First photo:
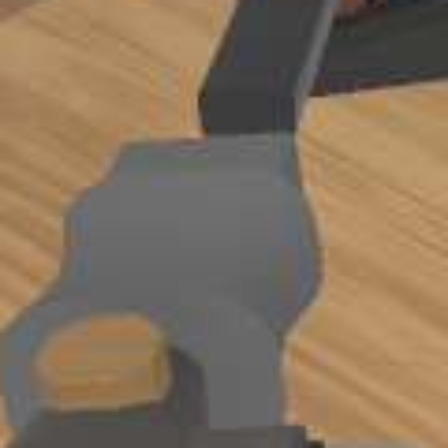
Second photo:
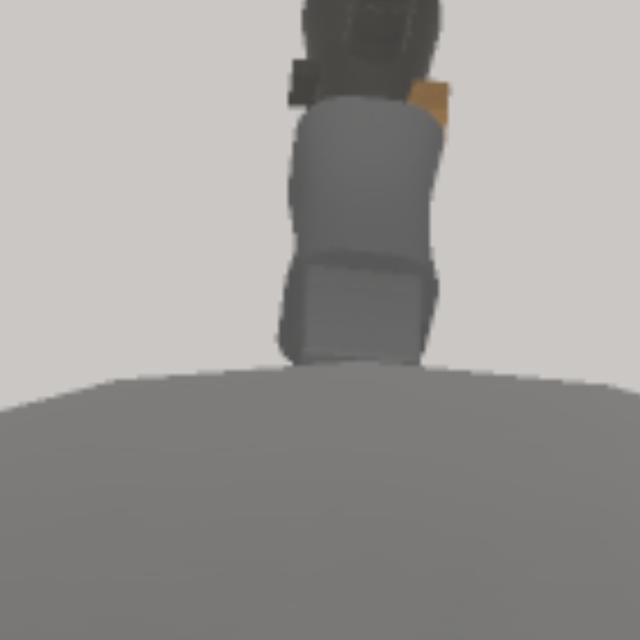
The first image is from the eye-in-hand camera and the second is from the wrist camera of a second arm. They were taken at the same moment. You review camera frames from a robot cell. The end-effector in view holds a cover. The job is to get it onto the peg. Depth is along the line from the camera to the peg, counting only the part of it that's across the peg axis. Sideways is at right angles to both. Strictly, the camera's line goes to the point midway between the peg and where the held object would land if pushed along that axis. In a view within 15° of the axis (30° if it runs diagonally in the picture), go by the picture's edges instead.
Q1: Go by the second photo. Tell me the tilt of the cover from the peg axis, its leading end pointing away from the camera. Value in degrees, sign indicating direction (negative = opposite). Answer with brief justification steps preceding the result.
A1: Leading end at (352, 400)
30 mm back along its center line: (366, 116)
If it were straight, that would be at (351, 117)
The difference has a component of 1.3 px toward the camera
At about 7.68 px/mm, that's 1.3 / 7.68 = 0.2 mm
Its back end leans asin(0.2 / 30) = 0° that way
=> 0
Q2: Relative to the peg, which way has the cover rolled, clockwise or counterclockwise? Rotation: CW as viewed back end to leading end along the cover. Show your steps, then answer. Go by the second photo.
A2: Across its leading end, its midline runs from (294, 394) to (409, 406)
Matched to the peg, that would run from (294, 397) to (410, 403)
So it's rolled about 5° counterclockwise
=> Counterclockwise
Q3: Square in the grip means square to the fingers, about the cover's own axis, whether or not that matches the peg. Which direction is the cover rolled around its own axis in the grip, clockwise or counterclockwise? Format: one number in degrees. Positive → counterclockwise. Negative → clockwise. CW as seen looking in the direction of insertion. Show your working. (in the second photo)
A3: Across its leading end, its midline runs from (294, 394) to (409, 406)
Square in the fingers, that would run from (294, 397) to (410, 403)
So it's rolled about 5° counterclockwise
=> 5
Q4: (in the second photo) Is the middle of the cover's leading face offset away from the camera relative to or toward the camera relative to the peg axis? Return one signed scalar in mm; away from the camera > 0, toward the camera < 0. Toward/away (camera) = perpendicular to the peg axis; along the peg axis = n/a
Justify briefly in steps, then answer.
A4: The second photo: leading end at (352, 400), peg at (353, 519)
The first photo: leading end at (217, 192), peg at (246, 113)
Let g be the gap along the axis, d the offset away from the second photo's camera, and s the offset to the right in the second photo
s ≈ -0.1 mm
In the second photo it looks 10.0 mm out along the axis: 0.86 g - 0.5 d = 10.0
In the first photo it looks 0.0 mm across the axis (right is positive): -0.94 d - 0.33 s = 0.0
Solving: g = 11.6 mm, d = 0.0 mm
=> 0.0
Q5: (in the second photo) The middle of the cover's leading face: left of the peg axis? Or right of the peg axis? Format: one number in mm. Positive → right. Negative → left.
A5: -0.1
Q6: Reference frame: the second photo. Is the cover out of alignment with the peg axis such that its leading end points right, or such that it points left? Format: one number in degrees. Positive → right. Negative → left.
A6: -3
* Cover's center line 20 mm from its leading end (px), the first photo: (156, 346)
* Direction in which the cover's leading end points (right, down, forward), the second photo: [-0.05, 0.93, -0.36]
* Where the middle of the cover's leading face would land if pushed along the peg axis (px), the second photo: (352, 519)
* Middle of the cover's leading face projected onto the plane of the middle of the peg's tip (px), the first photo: (246, 114)
